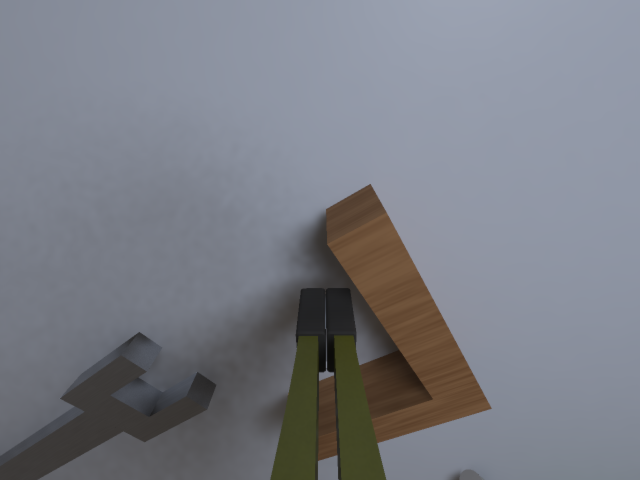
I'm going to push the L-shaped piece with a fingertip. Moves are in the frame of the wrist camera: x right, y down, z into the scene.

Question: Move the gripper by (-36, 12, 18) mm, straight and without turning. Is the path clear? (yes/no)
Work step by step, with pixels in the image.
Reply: Path of the gripper's tip: (325, 306) to (247, 322)
Height above the table: 16 mm to 5 mm
Nothing is in the way.
Answer: yes
